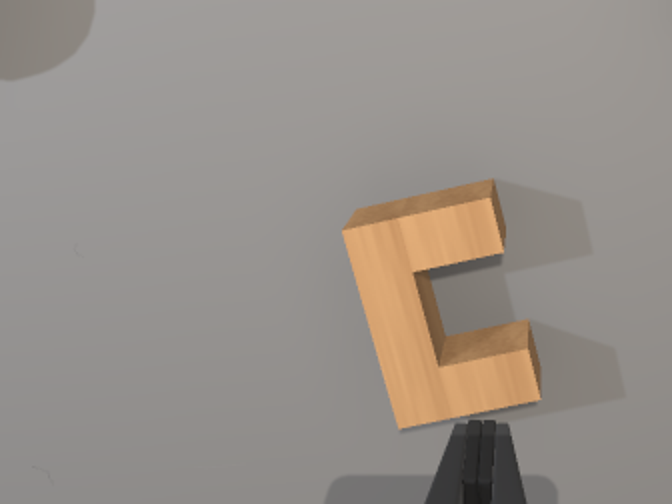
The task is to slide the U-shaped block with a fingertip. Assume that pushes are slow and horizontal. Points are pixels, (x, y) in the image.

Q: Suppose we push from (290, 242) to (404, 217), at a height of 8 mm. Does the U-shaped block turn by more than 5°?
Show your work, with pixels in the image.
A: In the image, it goes mostly right.
The center of mass is at (435, 304). Projected to the push's height, it's at (437, 299).
The push's line passes above the center of mass.
Pushing right, above the center of mass, turns it clockwise.
Answer: Yes.
